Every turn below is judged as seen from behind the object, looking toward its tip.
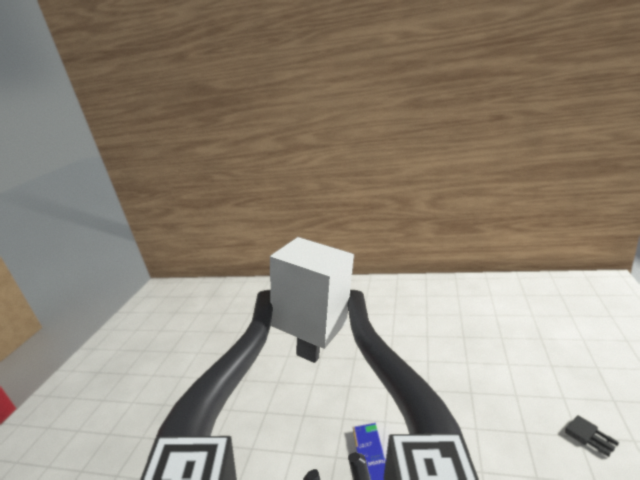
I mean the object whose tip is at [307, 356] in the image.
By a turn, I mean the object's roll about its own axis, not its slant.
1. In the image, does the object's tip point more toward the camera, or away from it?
away
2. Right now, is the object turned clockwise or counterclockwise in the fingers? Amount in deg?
31° clockwise
